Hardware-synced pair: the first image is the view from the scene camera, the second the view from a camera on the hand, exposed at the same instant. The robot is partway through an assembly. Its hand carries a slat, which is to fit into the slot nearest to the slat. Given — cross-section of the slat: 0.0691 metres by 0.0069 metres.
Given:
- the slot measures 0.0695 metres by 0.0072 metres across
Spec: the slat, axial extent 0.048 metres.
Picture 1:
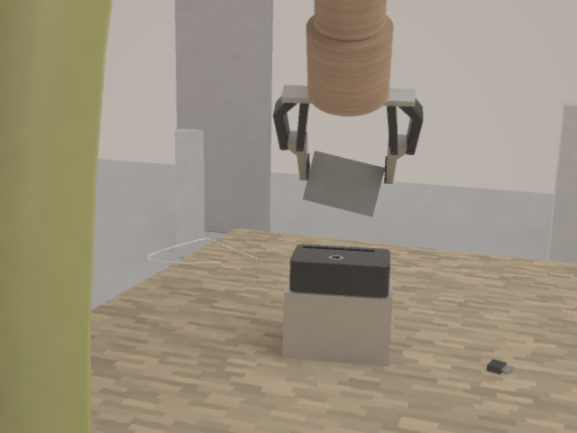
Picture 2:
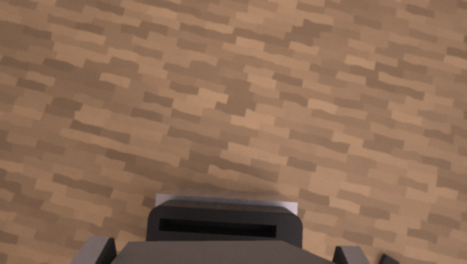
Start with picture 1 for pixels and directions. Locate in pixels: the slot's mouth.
[338, 248]

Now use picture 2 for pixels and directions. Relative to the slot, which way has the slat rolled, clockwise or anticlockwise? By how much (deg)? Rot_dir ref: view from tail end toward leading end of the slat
1° anticlockwise

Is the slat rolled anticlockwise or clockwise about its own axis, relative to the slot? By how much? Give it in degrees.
1° anticlockwise

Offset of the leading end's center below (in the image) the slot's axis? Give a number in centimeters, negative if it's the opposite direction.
0.04

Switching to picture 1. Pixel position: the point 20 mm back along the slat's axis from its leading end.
[342, 187]

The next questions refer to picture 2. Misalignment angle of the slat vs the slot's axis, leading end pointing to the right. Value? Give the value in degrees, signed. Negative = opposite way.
-12

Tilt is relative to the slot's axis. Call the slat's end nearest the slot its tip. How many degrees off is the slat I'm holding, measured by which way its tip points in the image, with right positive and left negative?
-12°

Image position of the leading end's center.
[209, 249]

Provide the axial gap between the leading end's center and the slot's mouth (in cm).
4.12

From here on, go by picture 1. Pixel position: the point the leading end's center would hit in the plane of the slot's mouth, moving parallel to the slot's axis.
[336, 248]

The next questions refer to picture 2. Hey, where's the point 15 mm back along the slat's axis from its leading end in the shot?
[214, 256]

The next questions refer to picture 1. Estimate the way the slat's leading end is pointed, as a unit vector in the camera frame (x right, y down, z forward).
[-0.23, 0.96, 0.15]

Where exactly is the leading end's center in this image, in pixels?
[337, 207]

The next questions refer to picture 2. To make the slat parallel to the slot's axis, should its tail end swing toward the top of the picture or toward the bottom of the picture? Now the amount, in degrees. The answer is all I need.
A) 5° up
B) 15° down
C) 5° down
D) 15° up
C

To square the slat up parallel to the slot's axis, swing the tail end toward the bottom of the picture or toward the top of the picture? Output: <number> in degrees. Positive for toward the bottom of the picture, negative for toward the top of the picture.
5

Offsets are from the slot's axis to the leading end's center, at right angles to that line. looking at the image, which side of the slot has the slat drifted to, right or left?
left

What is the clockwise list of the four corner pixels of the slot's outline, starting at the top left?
[159, 218], [276, 225], [276, 237], [158, 230]

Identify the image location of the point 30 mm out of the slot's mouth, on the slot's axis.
[215, 241]

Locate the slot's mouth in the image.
[217, 228]

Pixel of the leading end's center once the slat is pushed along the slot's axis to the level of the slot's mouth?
[214, 228]

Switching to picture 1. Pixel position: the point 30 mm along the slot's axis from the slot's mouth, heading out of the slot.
[339, 219]

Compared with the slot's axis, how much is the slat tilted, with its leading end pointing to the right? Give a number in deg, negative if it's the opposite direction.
-12

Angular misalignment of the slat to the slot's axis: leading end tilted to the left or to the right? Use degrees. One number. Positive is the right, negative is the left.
-12
